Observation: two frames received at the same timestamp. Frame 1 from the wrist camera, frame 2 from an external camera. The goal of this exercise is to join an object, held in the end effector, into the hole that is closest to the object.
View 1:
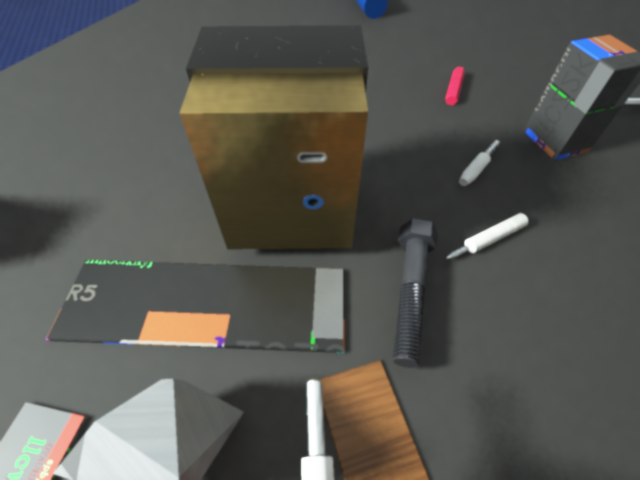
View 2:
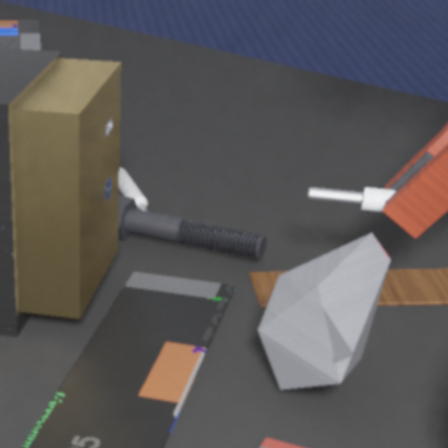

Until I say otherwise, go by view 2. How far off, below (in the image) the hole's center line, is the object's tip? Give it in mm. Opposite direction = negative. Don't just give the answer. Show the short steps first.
Tip at (308, 193), hole at (108, 189)
Gap along the axis ≈ 69.0 mm
Pushed straight in, it lands at (108, 175)
Its miss has a component of 13.4 px up in the image
Scale that way ≈ 2.87 px/mm
Offset = 13.4 / 2.87 = 4.7 mm
Answer: -4.7
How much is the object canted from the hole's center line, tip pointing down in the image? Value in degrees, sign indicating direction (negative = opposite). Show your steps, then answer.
Tip at (308, 193)
20 mm back along its center line: (369, 199)
If it were straight, that would be at (369, 198)
The difference has a component of 0.7 px down in the image
At about 3.06 px/mm, that's 0.7 / 3.06 = 0.2 mm
Its tail end leans asin(0.2 / 20) = 1° that way, so its tip points up in the image
Answer: -1
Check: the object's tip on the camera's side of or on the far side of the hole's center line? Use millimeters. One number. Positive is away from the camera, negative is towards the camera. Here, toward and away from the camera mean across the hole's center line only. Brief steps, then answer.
View 2: tip at (308, 193), hole at (108, 189)
View 1: tip at (314, 380), hole at (313, 202)
Let g be the gap along the axis, d the offset away from view 2's camera, and s the offset downward in view 2
s ≈ -4.7 mm
In view 2 it looks 67.0 mm out along the axis: 0.98 g + 0.21 d = 67.0
In view 1 it looks 0.0 mm across the axis (right is positive): 0.93 d - 0.37 s = 0.0
Solving: g = 68.8 mm, d = -1.9 mm
Answer: -1.9
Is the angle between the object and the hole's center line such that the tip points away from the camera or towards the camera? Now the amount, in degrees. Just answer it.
2° towards
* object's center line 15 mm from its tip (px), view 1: (316, 444)
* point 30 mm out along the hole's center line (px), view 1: (313, 267)
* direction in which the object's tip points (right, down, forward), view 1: [-0.05, -0.82, 0.57]
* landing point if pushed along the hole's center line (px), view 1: (313, 193)
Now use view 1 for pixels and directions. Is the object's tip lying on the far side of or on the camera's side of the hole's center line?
camera's side
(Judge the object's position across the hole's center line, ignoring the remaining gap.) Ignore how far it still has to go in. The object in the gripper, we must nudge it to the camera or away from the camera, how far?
Away from the camera, 5.0 mm.
